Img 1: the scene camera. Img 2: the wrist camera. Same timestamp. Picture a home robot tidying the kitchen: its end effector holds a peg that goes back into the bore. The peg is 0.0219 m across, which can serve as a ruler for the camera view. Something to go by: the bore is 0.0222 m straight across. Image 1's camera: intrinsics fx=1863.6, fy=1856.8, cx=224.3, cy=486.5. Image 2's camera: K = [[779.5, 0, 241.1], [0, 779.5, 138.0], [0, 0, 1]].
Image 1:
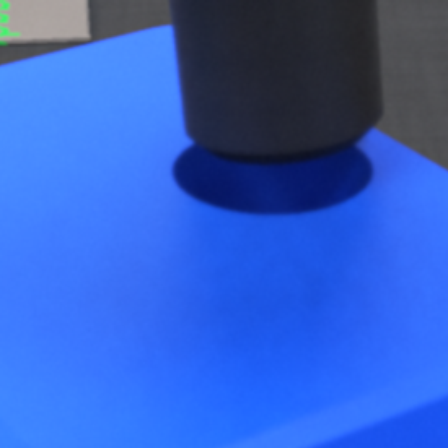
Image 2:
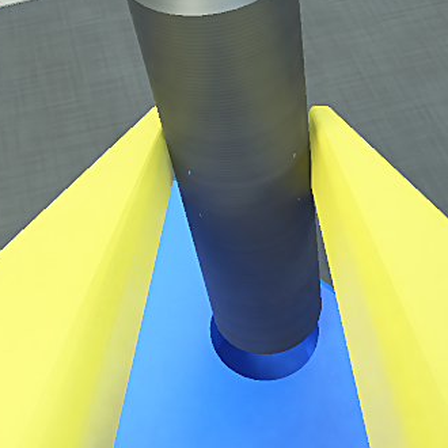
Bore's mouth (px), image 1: (272, 169)
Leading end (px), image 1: (285, 135)
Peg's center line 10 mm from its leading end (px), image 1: (277, 46)
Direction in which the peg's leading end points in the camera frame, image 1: [0.10, 0.86, 0.50]
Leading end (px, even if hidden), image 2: (267, 309)
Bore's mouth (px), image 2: (264, 328)
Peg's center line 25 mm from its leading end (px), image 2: (255, 237)
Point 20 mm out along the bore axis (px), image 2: (266, 279)
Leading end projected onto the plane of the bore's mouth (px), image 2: (267, 315)
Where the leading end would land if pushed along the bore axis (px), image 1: (284, 159)
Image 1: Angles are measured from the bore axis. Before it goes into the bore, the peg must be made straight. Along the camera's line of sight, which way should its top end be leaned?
Toward the camera
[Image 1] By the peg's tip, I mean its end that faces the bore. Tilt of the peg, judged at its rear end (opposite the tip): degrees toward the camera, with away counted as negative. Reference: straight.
-5°
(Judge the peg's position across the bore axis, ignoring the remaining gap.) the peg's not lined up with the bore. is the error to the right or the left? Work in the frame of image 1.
to the right
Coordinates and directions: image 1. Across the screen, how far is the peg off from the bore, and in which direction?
1.3 mm to the right
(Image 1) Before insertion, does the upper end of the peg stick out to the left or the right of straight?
left
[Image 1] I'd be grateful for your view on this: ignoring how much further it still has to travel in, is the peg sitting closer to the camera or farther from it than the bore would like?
farther
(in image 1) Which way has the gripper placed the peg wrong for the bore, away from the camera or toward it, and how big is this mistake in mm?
Away from the camera, 2.4 mm.
